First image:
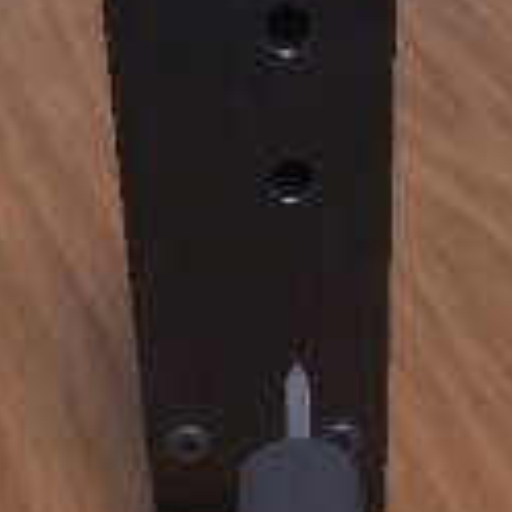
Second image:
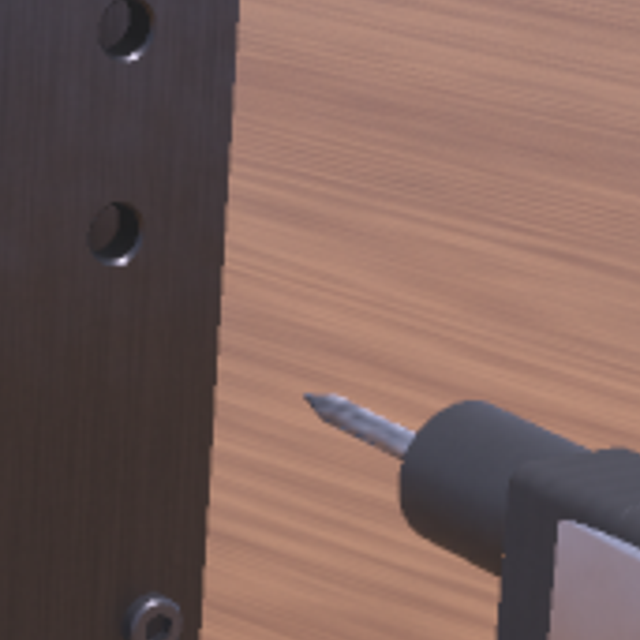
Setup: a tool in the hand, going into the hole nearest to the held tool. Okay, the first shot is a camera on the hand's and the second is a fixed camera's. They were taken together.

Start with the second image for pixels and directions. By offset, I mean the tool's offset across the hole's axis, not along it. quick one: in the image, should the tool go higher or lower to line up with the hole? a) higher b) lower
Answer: a
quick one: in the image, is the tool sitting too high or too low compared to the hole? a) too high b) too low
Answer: b
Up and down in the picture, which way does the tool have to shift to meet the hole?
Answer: Up
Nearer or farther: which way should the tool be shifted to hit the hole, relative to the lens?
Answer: Nearer
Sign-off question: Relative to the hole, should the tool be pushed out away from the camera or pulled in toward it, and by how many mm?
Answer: In toward the camera, 2.7 mm
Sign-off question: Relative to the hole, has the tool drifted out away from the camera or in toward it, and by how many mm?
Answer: Out away from the camera, 2.7 mm
